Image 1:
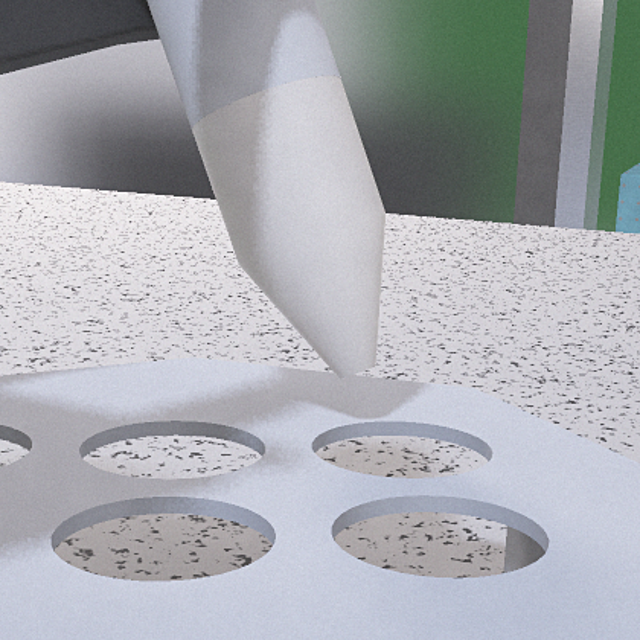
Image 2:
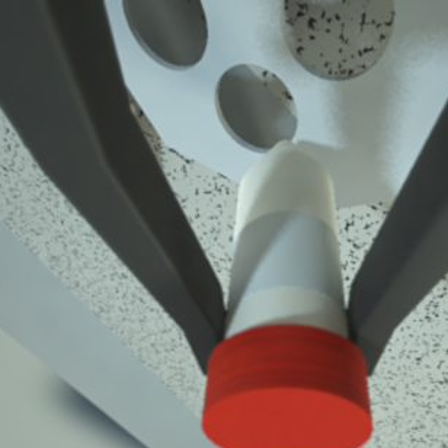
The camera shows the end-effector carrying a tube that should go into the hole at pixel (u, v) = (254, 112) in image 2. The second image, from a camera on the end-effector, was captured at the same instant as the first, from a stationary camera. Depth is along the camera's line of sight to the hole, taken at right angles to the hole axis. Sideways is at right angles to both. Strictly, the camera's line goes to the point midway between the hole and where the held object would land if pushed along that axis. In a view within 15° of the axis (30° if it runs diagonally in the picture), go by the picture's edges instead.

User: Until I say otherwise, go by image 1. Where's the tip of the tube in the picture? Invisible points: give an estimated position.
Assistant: [357, 372]
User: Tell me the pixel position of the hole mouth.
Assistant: [402, 447]
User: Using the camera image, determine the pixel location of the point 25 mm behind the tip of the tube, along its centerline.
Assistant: [311, 238]
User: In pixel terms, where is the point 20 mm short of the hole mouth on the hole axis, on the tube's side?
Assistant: [407, 333]
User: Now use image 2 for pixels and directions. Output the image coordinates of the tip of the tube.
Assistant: [285, 150]
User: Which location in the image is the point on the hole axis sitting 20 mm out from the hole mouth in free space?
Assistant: [227, 148]
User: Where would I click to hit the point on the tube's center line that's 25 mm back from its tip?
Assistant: [285, 197]
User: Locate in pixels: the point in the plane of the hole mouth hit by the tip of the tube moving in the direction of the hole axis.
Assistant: [296, 132]
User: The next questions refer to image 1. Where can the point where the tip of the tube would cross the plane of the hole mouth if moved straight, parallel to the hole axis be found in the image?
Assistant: [355, 422]
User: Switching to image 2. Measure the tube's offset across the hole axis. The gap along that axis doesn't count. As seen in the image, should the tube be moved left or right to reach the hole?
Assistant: Left
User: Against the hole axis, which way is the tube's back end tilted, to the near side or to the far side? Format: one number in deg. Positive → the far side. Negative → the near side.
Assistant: -18
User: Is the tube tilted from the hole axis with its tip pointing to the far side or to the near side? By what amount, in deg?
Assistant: 18 deg to the far side
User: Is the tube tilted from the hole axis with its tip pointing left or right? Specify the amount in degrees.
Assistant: 17 deg left
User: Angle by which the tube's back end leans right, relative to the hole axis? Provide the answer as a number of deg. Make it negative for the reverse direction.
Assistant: +17
